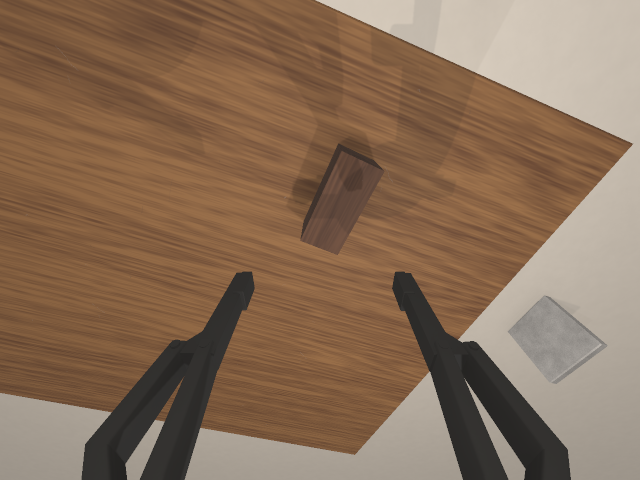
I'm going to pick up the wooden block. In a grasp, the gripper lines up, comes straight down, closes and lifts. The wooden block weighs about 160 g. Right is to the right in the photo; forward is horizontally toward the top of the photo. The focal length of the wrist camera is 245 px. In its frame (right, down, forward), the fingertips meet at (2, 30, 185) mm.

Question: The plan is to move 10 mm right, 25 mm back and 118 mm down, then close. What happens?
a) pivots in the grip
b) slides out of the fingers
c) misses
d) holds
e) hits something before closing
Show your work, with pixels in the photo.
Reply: Open fingertips: (288, 237) and (374, 237)
Their height above the table: 32 mm
Way in: clear.
The fingers overlap it by 23 mm from their tips.
Width at the pads: 49 mm
Once gripped, the pads press on it about 10° from head-on.
Weight: about 160 g
Center of mass: (337, 199), 48 mm horizontally from the middle of where it's gripped
The pads can hold that.
Answer: d

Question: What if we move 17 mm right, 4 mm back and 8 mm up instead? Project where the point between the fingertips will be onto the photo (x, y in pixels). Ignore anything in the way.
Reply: (346, 291)

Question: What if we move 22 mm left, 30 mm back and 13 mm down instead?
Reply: (296, 298)

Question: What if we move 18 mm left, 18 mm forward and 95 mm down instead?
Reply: (306, 210)

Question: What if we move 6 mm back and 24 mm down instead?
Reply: (323, 268)

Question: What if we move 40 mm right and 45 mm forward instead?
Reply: (384, 225)

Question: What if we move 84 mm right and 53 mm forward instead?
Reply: (453, 215)

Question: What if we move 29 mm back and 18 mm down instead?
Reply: (323, 293)

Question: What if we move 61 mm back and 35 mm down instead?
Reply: (322, 306)
